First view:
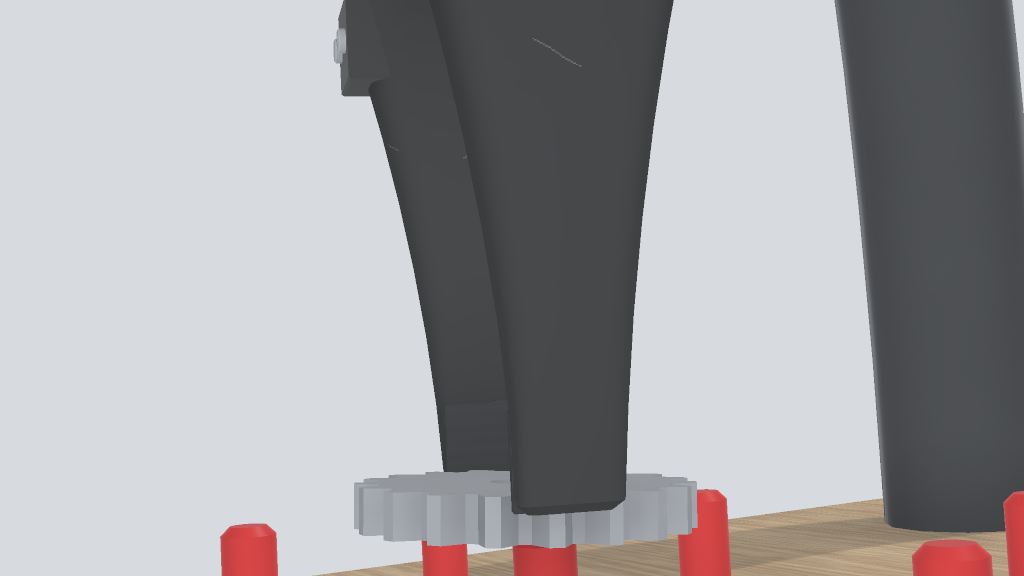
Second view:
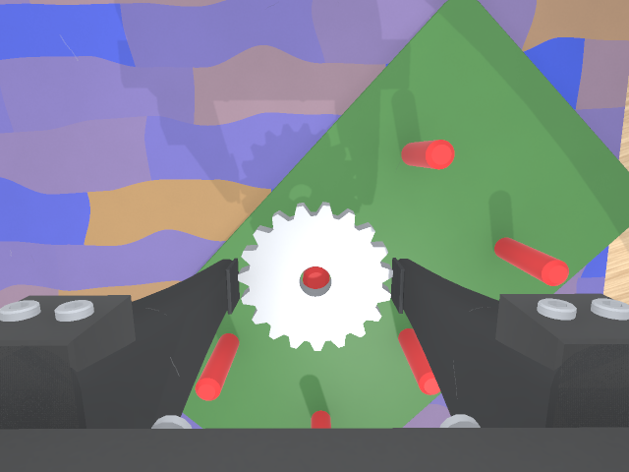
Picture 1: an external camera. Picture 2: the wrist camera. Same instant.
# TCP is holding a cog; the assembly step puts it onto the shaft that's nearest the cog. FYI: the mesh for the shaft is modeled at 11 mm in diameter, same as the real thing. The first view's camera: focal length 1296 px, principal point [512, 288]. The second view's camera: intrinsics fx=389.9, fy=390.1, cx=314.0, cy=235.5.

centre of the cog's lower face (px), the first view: [525, 525]
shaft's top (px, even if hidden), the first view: [543, 533]
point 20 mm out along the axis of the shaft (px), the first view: [537, 416]
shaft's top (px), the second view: [316, 281]
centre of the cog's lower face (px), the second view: [315, 274]
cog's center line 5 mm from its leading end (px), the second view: [315, 279]
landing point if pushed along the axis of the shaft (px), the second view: [315, 273]
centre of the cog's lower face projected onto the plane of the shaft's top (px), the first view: [525, 534]
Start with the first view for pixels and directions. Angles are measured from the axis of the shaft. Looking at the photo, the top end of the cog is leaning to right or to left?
right
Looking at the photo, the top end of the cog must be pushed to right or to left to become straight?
left
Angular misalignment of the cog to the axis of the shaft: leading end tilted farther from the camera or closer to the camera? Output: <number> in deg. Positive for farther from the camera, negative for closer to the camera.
0
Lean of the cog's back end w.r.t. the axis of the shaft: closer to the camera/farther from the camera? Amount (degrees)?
0°
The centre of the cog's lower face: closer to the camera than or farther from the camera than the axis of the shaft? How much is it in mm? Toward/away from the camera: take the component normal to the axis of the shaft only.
closer, 1.0 mm
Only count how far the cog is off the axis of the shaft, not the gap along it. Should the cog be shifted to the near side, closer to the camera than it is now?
No
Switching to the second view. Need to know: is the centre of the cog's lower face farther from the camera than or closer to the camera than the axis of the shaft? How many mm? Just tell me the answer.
closer, 3.2 mm
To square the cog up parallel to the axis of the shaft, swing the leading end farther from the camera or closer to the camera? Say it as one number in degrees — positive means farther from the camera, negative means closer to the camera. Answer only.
3
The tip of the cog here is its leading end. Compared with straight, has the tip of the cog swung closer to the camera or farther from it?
closer
